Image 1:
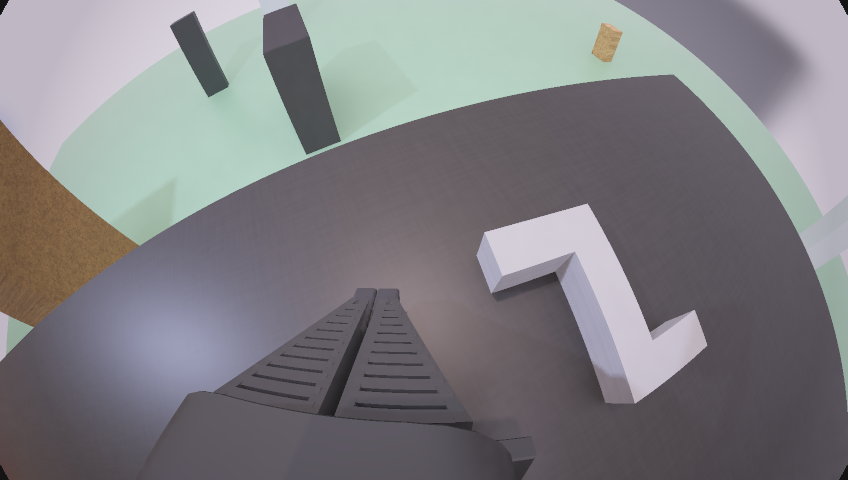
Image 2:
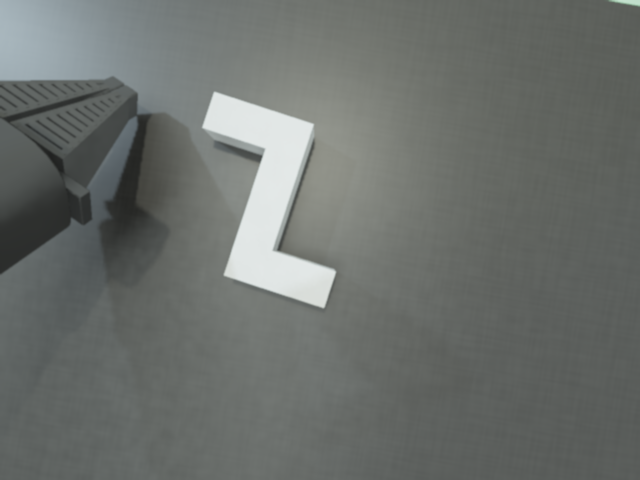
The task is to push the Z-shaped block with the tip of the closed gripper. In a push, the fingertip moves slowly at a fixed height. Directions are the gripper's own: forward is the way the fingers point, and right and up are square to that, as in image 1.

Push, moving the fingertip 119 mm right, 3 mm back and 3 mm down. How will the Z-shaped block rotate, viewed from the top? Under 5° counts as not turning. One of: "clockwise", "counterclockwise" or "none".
none
